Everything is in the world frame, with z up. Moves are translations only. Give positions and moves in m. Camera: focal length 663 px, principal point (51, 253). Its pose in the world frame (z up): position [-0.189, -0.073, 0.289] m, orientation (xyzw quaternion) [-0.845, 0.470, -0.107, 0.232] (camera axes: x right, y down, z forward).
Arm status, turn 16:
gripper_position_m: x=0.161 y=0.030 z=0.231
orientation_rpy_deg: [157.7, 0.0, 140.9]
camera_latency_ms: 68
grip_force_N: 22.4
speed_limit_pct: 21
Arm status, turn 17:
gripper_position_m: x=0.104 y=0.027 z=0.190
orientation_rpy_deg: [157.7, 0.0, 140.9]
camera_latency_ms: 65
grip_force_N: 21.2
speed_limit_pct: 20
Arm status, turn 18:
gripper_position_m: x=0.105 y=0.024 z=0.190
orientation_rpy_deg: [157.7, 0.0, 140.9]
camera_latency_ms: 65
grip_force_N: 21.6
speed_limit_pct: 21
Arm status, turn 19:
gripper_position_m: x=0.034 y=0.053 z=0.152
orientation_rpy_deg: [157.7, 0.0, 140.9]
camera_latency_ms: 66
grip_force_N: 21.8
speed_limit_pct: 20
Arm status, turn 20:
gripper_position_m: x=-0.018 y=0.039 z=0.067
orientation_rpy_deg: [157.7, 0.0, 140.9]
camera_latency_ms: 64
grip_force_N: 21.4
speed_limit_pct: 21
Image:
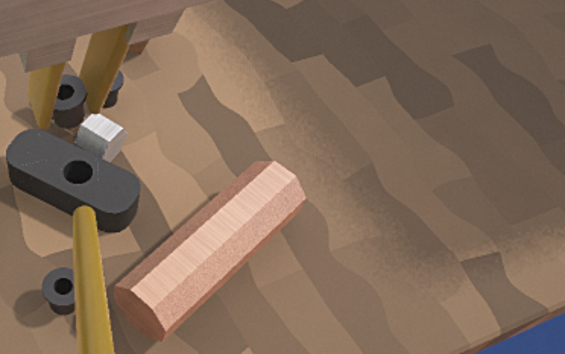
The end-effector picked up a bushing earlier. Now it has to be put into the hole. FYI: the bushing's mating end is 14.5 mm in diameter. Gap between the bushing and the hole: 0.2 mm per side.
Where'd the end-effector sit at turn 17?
x=0.104 y=0.027 z=0.190

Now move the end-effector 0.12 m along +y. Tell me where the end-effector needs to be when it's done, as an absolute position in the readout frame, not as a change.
x=-0.018 y=0.159 z=0.067

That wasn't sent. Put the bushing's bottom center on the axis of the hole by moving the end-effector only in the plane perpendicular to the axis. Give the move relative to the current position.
x=0.000 y=-0.005 z=0.000

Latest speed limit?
21%
